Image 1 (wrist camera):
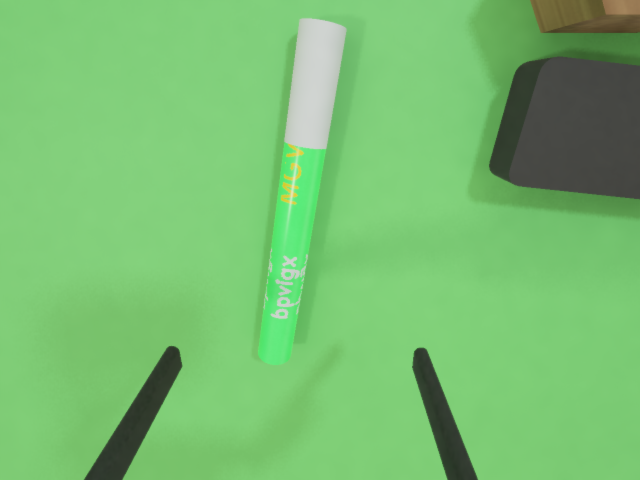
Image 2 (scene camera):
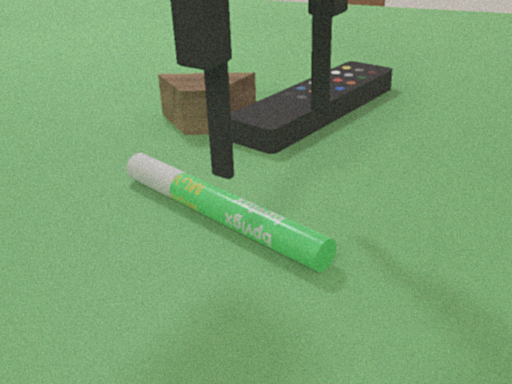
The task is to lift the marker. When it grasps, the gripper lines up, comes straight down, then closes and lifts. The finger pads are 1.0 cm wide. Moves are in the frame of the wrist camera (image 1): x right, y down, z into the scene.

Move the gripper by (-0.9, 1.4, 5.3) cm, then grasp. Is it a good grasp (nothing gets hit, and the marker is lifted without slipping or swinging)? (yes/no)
yes

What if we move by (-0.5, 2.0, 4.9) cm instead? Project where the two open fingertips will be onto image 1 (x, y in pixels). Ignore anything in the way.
(211, 365) and (374, 366)

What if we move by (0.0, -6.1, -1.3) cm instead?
(166, 169) and (423, 168)
